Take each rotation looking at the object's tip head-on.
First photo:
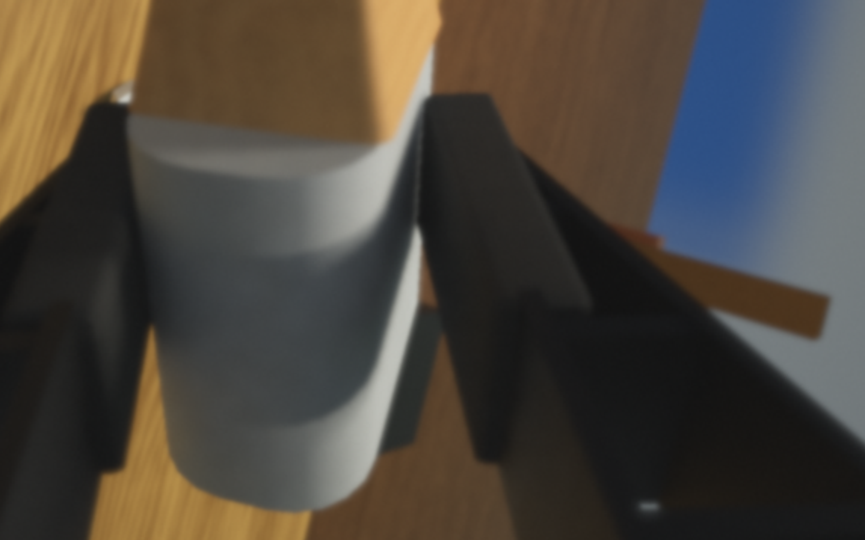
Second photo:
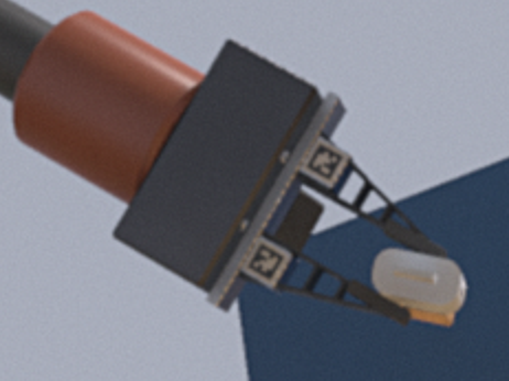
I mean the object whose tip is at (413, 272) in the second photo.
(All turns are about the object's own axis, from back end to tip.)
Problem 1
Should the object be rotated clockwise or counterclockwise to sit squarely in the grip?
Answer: Clockwise

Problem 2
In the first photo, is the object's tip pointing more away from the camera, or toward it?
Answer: Away
